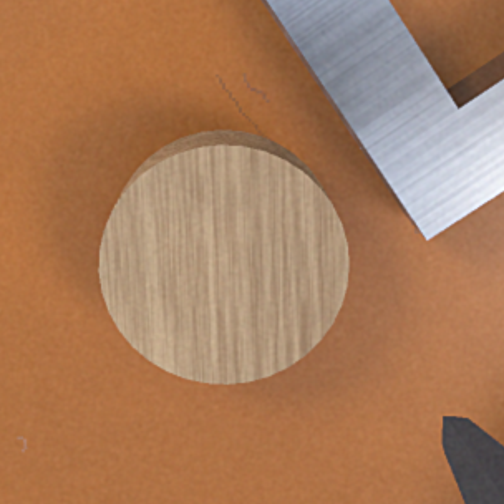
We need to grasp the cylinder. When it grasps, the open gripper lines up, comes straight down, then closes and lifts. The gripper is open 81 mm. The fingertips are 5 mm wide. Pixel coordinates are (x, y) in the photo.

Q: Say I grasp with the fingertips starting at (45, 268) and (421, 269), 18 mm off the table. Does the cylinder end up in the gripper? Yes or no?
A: Yes
